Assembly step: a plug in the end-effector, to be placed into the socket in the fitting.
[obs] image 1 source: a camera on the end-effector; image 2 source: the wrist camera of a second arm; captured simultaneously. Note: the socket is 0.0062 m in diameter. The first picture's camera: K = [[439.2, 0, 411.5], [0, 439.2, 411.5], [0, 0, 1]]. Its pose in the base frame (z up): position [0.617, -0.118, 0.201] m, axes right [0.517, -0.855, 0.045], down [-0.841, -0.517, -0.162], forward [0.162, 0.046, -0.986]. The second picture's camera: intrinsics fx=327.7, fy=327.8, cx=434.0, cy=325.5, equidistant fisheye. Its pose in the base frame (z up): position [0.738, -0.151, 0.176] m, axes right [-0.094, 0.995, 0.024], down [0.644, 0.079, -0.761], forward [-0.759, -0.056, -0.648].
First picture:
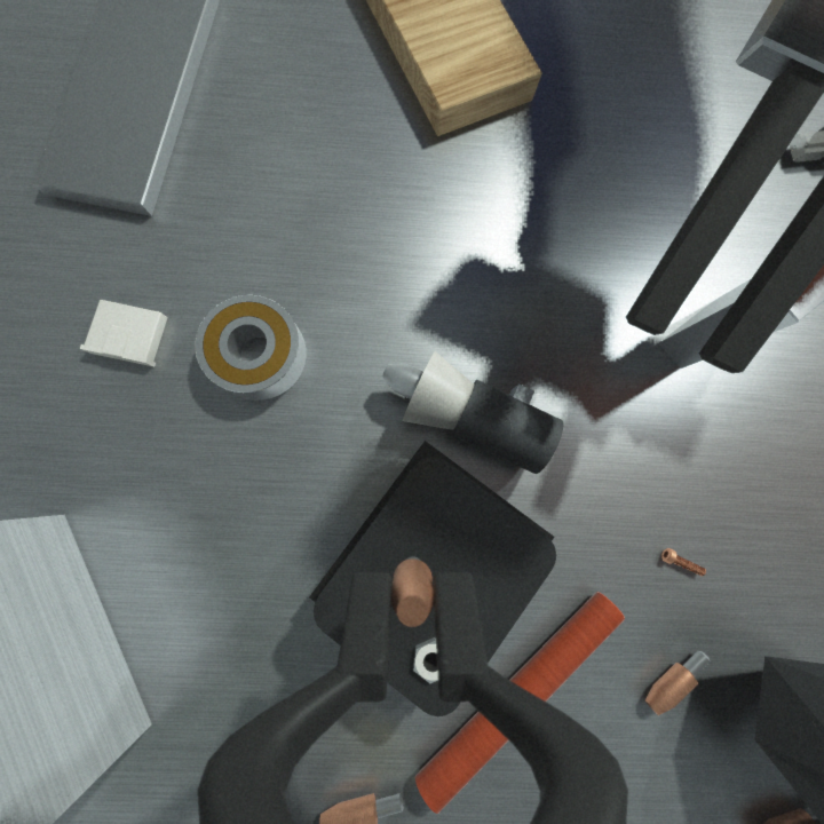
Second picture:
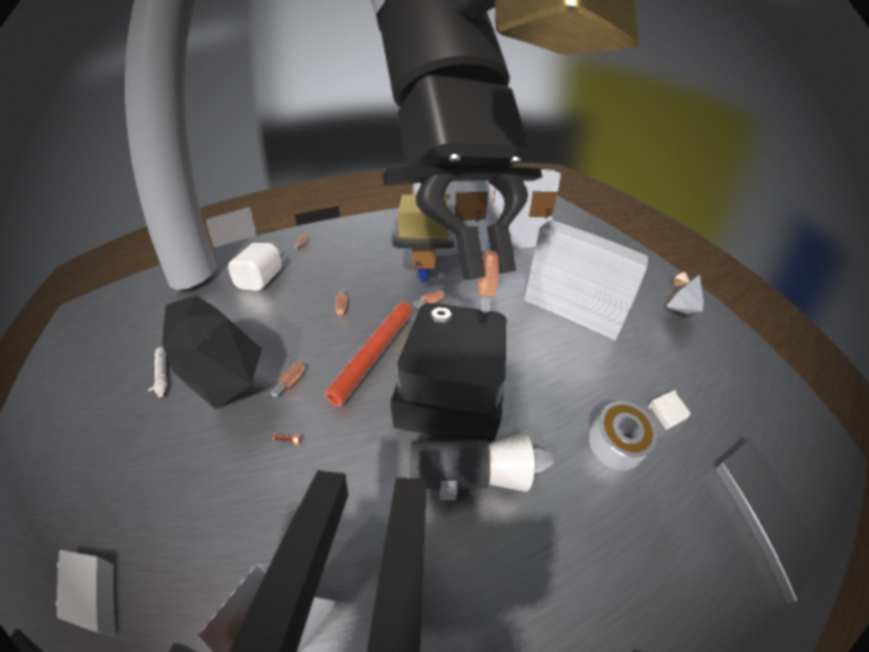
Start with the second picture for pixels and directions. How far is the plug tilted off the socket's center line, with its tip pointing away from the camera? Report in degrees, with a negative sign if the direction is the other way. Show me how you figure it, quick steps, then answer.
Tip at (484, 310)
30 mm back along its center line: (490, 257)
If it were straight, that would be at (492, 258)
The difference has a component of 1.1 px further from the camera
At about 0.83 px/mm, that's 1.1 / 0.83 = 1.3 mm
Its back end leans asin(1.3 / 30) = 2° that way, so its tip points nearer to the camera
Final answer: -2

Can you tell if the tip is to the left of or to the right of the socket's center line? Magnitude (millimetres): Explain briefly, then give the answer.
Tip at (484, 310), socket at (441, 313)
Gap along the axis ≈ 22.2 mm
Pushed straight in, it lands at (479, 343)
Its miss has a component of 41.2 px to the right
Scale that way ≈ 1.67 px/mm
Offset = 41.2 / 1.67 = 24.7 mm
Final answer: right, 24.7 mm

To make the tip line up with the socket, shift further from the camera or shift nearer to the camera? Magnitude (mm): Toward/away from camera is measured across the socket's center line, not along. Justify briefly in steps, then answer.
The second picture: tip at (484, 310), socket at (441, 313)
The first picture: tip at (412, 565), socket at (432, 662)
Let g be the gap along the axis, d the offset away from the second picture's camera, and s the offset to the right in the second picture
s ≈ 24.7 mm
In the second picture it looks 2.9 mm out along the axis: 0.83 g + 0.56 d - 0.04 s = 2.9
In the first picture it looks -2.8 mm across the axis (right is positive): -0.63 d - 0.78 s = -2.8
Solving: g = 22.3 mm, d = -26.1 mm
Final answer: further, 26.1 mm

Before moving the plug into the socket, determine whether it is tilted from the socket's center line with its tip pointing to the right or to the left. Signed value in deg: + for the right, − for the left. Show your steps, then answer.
Tip at (484, 310)
30 mm back along its center line: (490, 257)
If it were straight, that would be at (492, 258)
The difference has a component of 1.3 px to the left
At about 2.06 px/mm, that's 1.3 / 2.06 = 0.6 mm
Its back end leans asin(0.6 / 30) = 1° that way, so its tip points to the right
Final answer: +1
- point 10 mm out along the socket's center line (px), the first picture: (434, 677)
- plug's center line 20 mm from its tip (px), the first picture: (412, 590)
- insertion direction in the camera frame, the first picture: [0.00, 0.10, 0.99]
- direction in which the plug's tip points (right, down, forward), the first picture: [0.00, 0.06, 1.00]
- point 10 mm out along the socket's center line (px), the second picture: (442, 299)
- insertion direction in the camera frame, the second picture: [-0.04, 0.81, 0.59]
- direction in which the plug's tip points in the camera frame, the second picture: [-0.02, 0.83, 0.55]
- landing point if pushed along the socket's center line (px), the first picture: (412, 549)
